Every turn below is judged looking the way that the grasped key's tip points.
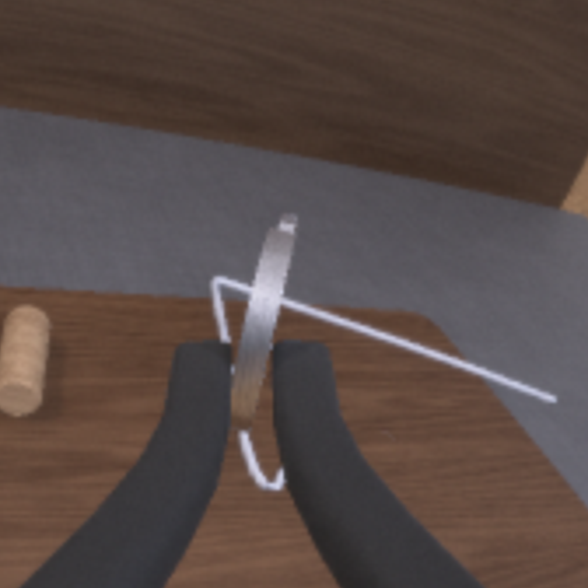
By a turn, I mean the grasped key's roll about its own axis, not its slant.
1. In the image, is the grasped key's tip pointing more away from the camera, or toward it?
away
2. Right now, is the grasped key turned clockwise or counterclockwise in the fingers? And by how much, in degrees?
clockwise, 11 deg
